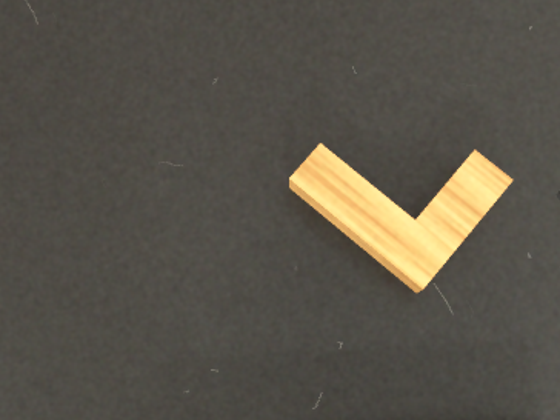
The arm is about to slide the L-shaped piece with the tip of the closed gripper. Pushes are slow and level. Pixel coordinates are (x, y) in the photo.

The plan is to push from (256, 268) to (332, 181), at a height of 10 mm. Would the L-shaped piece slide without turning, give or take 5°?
No.
